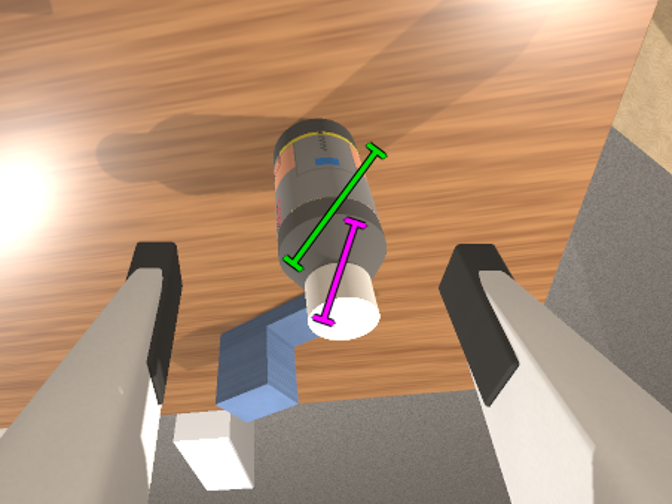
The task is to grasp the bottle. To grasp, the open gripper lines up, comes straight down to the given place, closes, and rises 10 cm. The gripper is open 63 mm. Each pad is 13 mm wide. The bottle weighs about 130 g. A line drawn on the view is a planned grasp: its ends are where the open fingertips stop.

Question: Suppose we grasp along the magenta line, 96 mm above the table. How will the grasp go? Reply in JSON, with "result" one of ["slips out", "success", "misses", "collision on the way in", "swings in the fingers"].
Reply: {"result": "success"}
